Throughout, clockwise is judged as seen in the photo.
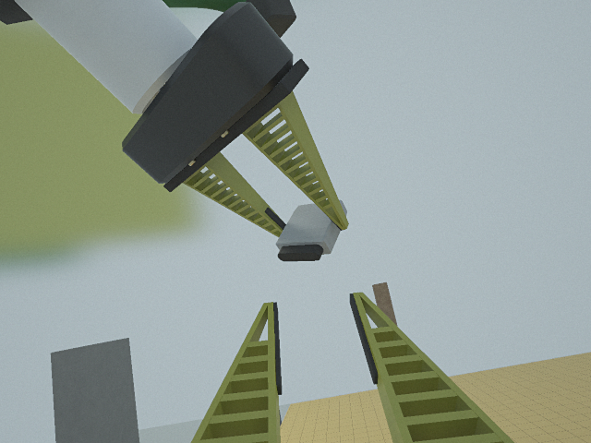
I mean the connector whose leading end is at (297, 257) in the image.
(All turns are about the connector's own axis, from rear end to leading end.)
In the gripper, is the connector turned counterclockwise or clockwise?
clockwise
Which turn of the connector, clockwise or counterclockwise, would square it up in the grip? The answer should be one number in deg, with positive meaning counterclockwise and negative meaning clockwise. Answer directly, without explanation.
+17
